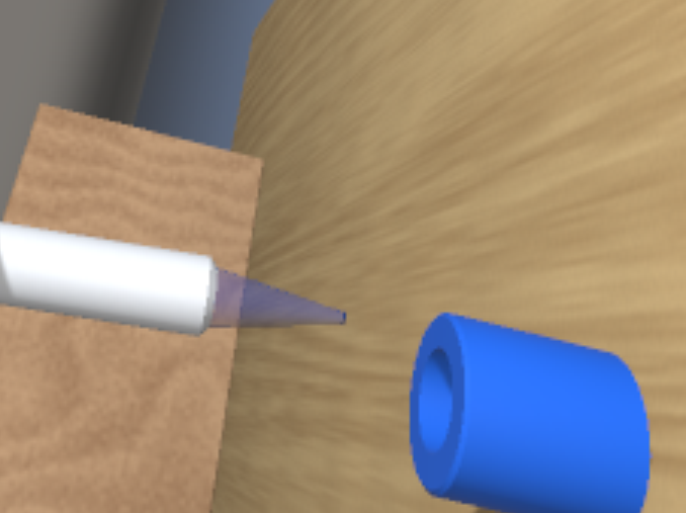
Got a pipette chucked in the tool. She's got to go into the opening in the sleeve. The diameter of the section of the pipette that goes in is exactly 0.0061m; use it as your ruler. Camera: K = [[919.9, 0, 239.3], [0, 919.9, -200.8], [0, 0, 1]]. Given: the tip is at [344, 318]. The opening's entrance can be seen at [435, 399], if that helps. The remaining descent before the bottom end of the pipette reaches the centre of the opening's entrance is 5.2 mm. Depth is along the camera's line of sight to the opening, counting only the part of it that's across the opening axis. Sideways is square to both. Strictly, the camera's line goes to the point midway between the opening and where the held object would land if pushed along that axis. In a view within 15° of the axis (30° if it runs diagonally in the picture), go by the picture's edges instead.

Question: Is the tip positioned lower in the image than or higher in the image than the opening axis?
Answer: Higher
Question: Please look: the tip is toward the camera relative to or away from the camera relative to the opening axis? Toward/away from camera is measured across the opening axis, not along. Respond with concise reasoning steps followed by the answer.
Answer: Tip at [344, 318], opening at [435, 399]
Gap along the axis ≈ 5.2 mm
Pushed straight in, it lands at [387, 328]
Its miss has a component of 54.6 px away from the camera
Scale that way ≈ 3.28 px/mm
Offset = 54.6 / 3.28 = 16.6 mm
=> Away
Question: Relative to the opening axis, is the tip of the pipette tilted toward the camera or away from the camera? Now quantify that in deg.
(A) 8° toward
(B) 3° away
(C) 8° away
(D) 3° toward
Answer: D
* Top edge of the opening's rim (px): [439, 347]
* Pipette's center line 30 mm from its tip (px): [83, 276]
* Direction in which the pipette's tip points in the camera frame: [0.98, 0.18, 0.03]
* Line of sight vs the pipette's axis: 78°
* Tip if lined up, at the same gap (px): [383, 386]
